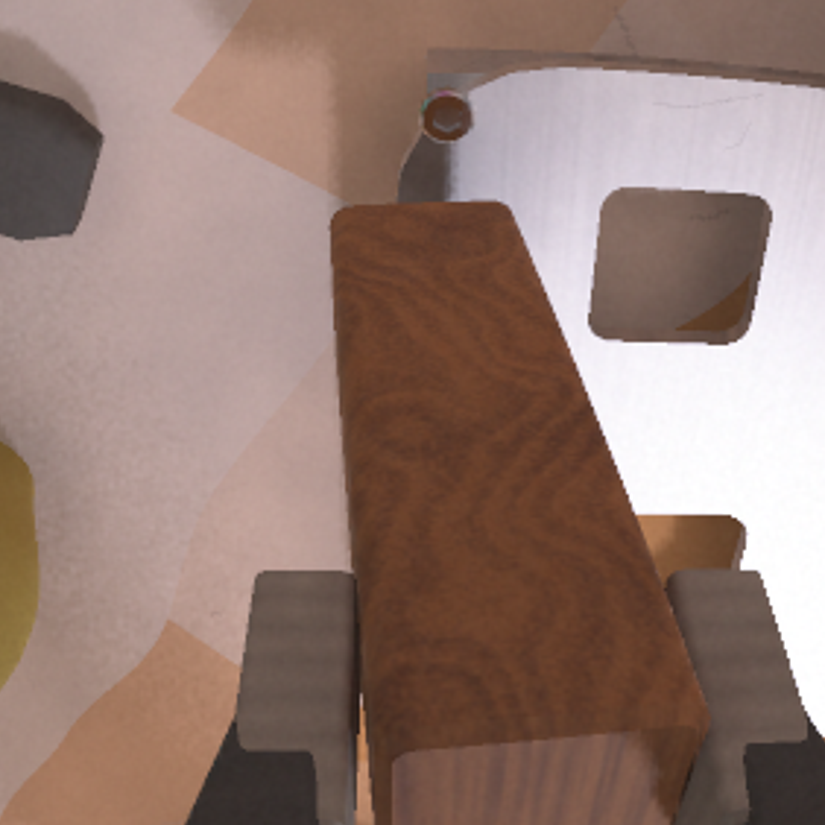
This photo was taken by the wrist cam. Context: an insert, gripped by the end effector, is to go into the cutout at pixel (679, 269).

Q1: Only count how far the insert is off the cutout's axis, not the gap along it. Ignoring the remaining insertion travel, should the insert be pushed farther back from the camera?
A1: Yes.
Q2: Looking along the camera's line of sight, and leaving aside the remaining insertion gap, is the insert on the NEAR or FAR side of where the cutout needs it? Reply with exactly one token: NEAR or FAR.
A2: NEAR
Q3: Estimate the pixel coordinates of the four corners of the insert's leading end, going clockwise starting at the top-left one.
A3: (337,210), (503,204), (496,344), (343,352)
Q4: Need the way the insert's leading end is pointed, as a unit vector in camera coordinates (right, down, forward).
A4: [-0.09, -0.65, 0.75]
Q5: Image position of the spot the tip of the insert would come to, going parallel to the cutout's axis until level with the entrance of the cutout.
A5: (420,236)
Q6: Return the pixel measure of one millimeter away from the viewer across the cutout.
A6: 7.5
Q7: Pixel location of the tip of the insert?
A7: (421,280)
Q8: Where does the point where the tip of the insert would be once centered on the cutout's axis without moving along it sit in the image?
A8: (699,313)
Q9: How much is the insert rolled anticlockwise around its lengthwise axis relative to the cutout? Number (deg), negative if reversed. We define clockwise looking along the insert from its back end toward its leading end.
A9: 0
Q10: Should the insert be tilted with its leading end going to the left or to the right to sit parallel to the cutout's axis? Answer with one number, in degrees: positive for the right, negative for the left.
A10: 5
